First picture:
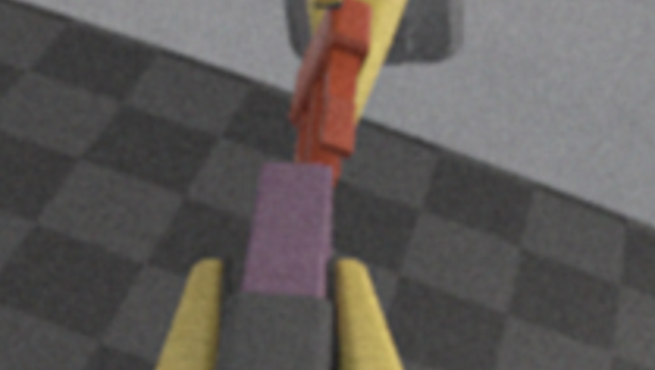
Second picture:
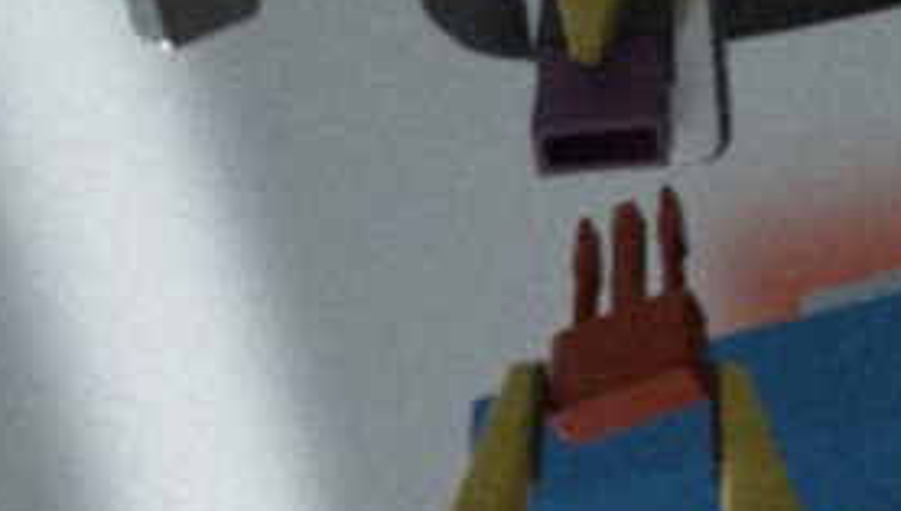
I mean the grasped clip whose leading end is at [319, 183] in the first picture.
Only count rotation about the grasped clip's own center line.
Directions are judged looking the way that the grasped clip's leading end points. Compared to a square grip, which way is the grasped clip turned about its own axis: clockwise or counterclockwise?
Counterclockwise

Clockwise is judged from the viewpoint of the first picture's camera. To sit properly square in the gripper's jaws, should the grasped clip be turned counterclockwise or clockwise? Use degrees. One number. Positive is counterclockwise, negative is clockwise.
27
